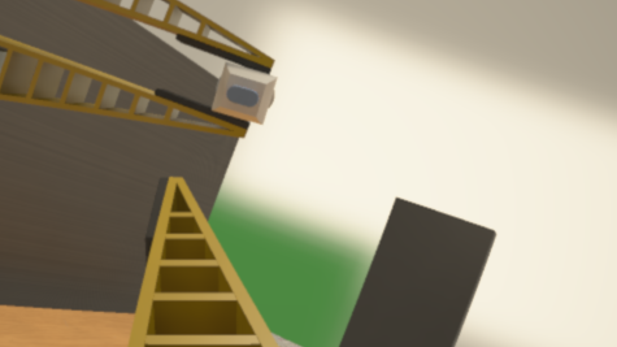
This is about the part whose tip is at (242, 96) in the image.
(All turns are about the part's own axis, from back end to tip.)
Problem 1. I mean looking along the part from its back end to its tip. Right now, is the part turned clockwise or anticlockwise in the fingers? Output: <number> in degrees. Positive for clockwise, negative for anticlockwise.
4

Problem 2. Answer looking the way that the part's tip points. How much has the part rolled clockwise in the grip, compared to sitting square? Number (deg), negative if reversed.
4
